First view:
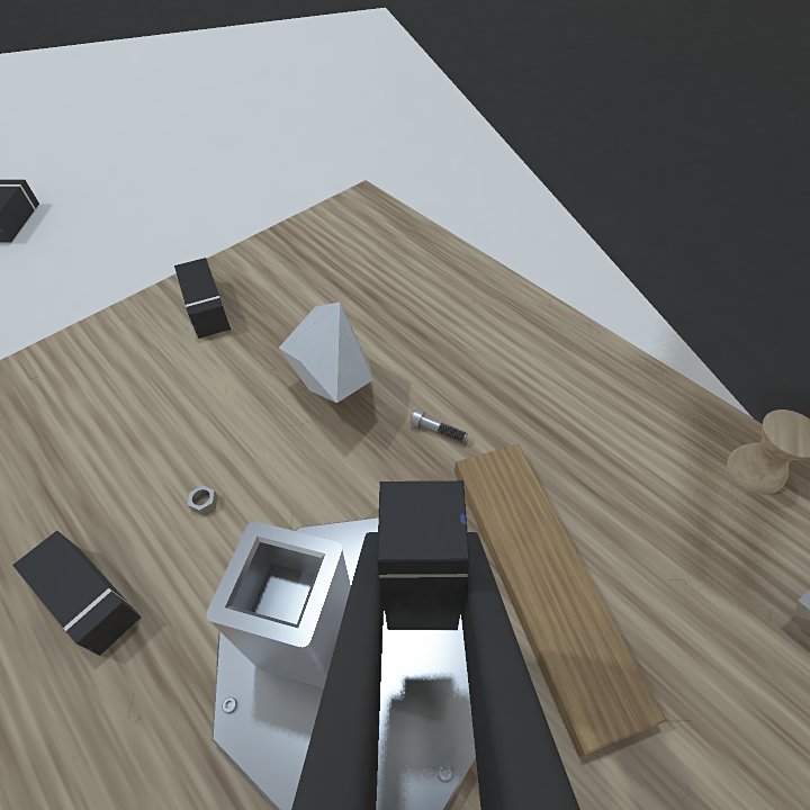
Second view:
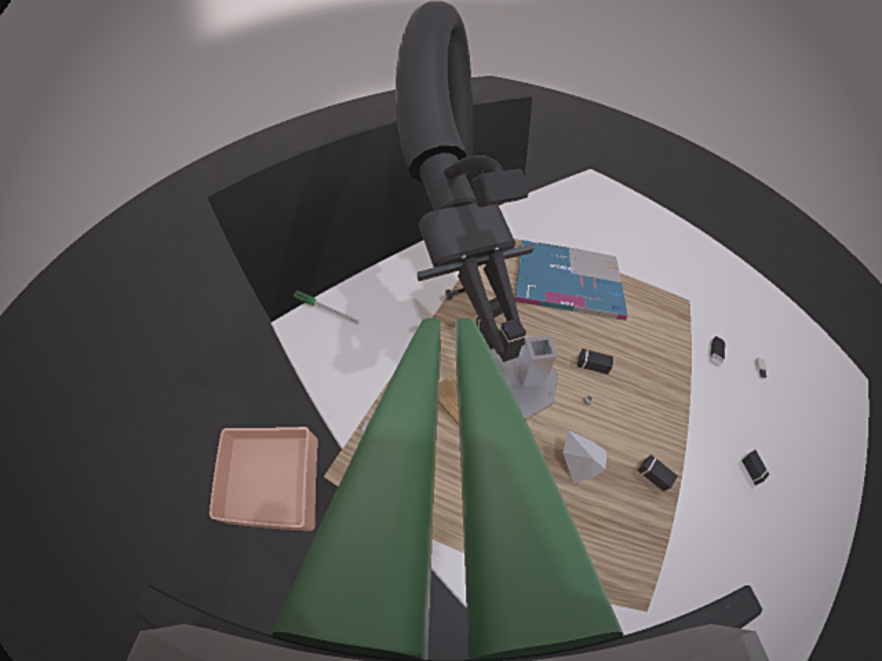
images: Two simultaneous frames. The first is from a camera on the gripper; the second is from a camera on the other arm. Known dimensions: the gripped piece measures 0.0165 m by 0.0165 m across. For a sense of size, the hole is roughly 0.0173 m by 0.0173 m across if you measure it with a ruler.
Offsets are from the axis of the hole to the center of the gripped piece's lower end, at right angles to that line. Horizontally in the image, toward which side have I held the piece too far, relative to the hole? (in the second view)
The left.
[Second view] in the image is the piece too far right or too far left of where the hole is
too far left
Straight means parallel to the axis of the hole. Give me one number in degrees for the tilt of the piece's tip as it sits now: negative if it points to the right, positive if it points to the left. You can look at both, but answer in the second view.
+2°
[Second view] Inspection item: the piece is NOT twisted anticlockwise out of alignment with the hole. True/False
False
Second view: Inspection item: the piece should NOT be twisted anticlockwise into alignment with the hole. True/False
True
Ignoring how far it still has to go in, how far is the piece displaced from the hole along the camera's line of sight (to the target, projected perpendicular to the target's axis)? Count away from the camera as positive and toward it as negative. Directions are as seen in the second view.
-20.1 mm
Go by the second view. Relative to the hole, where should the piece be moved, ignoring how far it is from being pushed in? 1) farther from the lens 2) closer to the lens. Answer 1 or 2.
1
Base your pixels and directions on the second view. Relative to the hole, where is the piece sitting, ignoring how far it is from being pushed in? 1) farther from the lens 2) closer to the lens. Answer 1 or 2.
2
